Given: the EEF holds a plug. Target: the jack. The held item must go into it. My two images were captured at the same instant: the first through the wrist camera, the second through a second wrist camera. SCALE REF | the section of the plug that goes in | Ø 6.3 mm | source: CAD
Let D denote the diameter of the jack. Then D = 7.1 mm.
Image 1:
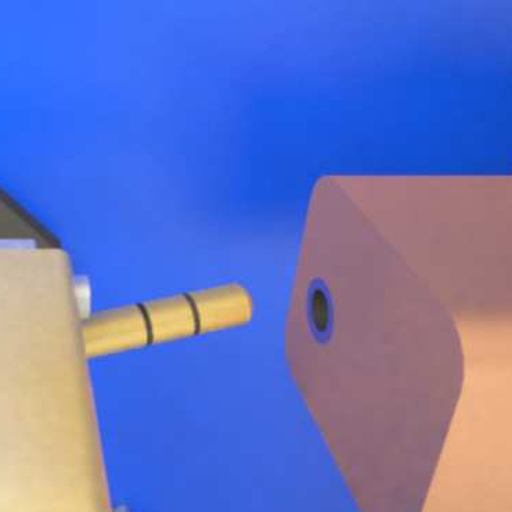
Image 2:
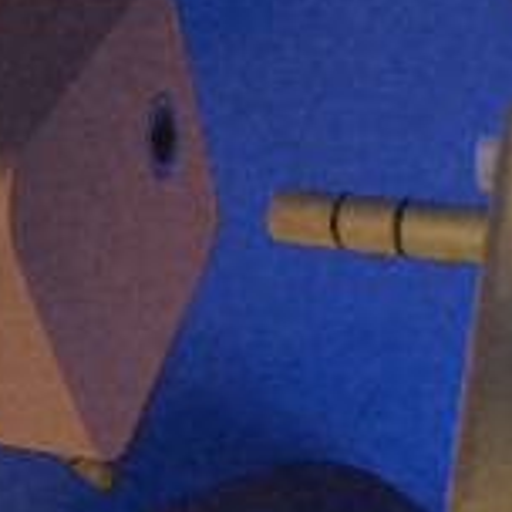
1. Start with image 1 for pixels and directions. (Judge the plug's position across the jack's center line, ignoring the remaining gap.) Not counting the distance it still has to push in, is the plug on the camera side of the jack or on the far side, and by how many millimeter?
On the camera side, 8 mm.

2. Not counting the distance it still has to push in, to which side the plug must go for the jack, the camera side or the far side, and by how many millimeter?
To the far side, 8 mm.

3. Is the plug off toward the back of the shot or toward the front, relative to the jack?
Toward the front

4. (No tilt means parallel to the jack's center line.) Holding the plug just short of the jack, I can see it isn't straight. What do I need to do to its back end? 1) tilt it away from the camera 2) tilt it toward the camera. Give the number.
1

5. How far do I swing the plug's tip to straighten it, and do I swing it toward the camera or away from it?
7°, toward the camera

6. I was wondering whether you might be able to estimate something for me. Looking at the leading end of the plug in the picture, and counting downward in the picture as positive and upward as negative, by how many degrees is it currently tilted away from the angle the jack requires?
-11°

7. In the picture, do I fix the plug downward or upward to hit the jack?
Fix it downward in the picture.

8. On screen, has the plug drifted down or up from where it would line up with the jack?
Up
